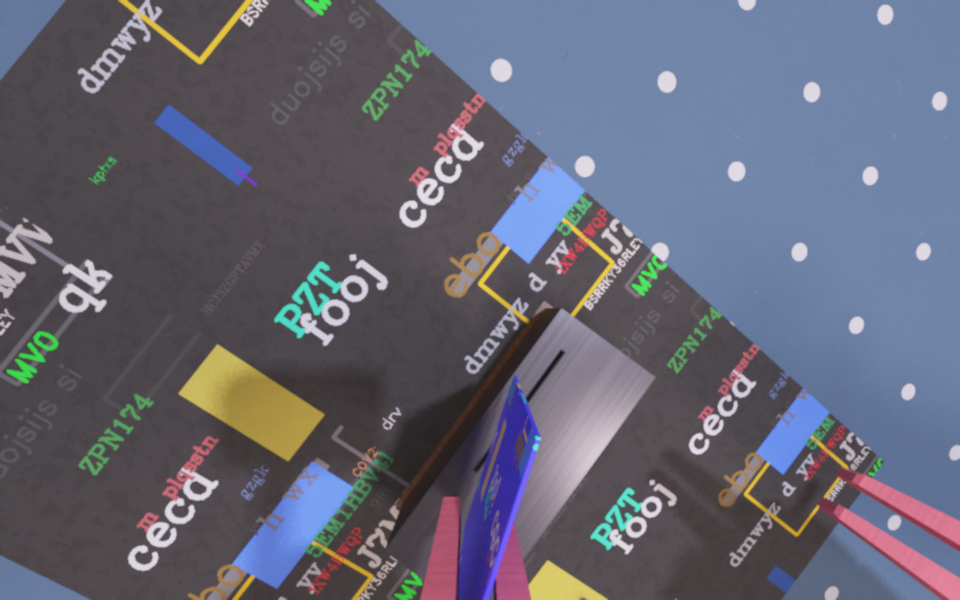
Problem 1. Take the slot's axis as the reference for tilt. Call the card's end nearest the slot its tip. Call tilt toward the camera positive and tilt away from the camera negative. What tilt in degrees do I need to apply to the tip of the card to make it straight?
+2°
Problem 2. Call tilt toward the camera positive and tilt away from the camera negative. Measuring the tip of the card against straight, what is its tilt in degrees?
-2°
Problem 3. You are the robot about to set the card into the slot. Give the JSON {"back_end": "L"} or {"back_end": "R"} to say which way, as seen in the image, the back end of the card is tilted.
{"back_end": "L"}
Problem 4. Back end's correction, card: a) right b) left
a
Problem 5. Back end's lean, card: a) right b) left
b
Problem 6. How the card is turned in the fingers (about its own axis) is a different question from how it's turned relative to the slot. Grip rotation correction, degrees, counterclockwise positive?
+18°
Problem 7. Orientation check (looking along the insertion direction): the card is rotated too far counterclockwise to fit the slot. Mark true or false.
True
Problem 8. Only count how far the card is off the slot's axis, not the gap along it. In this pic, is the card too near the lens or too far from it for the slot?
Too far
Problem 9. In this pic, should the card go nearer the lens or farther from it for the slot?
Nearer
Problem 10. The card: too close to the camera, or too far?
Too far
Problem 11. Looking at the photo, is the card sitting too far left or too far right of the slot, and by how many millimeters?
Too far left, 12.8 mm
